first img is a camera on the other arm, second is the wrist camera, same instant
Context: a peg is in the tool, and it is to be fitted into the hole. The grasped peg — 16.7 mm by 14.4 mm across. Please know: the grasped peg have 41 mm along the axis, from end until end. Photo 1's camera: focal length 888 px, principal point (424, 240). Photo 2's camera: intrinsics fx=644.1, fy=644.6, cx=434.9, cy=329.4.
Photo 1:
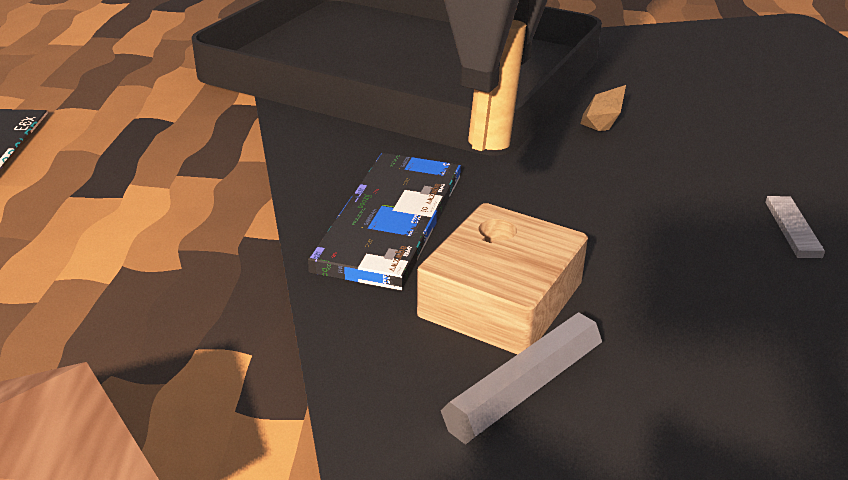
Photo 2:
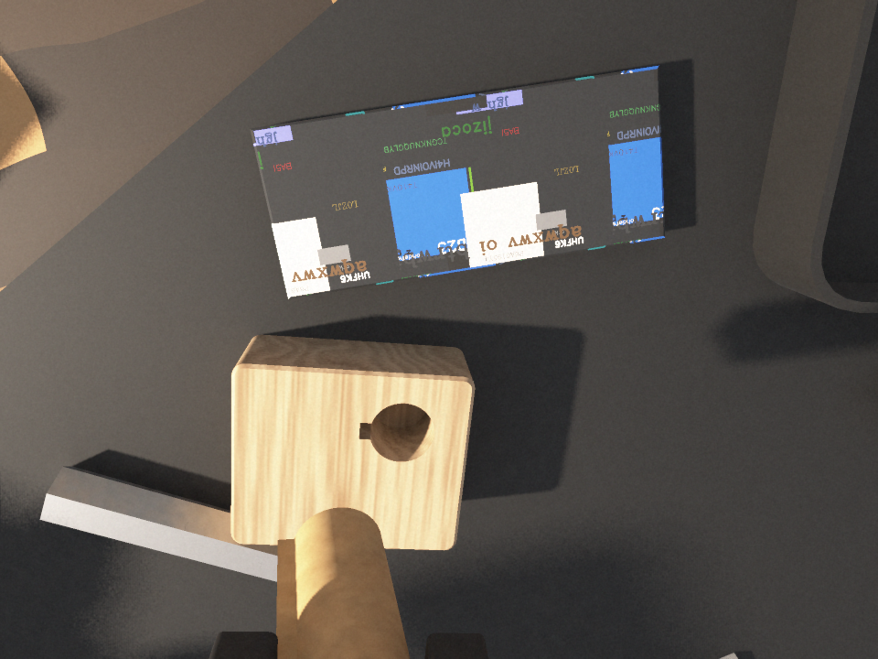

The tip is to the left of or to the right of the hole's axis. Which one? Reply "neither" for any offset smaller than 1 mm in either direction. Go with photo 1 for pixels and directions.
Left
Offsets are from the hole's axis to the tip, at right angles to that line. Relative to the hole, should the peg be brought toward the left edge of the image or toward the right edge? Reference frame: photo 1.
It should be brought toward the right edge.
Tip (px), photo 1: (489, 141)
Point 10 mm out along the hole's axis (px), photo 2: (403, 454)
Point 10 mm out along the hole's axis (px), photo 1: (499, 207)
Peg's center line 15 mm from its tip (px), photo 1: (494, 100)
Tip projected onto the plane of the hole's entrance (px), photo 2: (350, 428)
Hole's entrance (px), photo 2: (402, 433)
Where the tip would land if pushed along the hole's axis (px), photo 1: (482, 244)
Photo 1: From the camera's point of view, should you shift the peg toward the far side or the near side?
The far side
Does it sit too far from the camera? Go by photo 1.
No.
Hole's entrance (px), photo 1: (497, 229)
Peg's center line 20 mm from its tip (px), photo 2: (349, 638)
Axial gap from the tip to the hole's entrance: 42.8 mm
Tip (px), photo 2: (337, 546)
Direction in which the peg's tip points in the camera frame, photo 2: [-0.22, -0.31, 0.93]
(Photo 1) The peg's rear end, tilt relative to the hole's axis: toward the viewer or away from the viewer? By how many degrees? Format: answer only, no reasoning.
Away, 7°
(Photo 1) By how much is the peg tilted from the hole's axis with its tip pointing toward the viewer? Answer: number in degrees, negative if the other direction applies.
+7
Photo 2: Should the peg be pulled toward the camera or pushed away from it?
pushed
